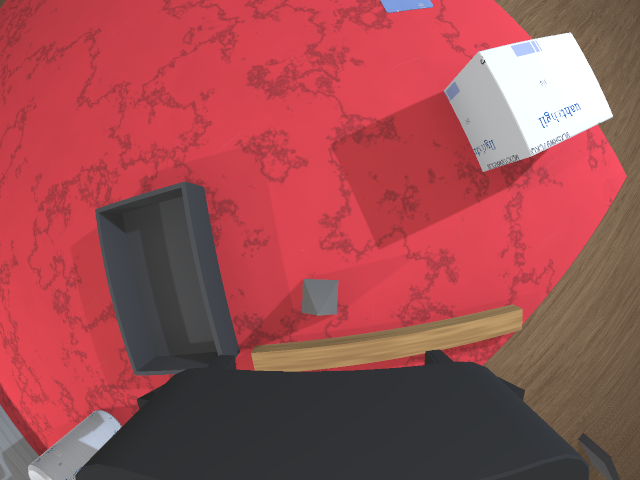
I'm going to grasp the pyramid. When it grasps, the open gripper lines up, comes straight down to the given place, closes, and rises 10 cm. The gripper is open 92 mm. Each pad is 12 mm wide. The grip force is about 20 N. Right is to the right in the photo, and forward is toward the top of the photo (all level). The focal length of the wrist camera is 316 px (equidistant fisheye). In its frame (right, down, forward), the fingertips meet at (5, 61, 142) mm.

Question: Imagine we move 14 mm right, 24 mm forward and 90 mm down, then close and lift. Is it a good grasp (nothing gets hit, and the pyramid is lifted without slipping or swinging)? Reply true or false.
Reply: false

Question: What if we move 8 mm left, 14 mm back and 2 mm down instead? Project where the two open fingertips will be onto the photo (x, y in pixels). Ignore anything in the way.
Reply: (225, 387) and (405, 386)

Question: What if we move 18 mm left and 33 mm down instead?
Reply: (222, 340) and (378, 340)

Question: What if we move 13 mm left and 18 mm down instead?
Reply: (222, 350) and (392, 349)

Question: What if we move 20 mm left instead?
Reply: (199, 362) and (385, 364)

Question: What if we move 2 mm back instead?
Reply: (237, 370) and (424, 365)

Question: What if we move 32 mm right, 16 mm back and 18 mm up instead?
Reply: (299, 417) and (492, 399)

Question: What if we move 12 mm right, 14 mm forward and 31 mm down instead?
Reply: (269, 321) and (430, 316)

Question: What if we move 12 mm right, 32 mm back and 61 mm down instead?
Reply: (280, 371) and (411, 366)
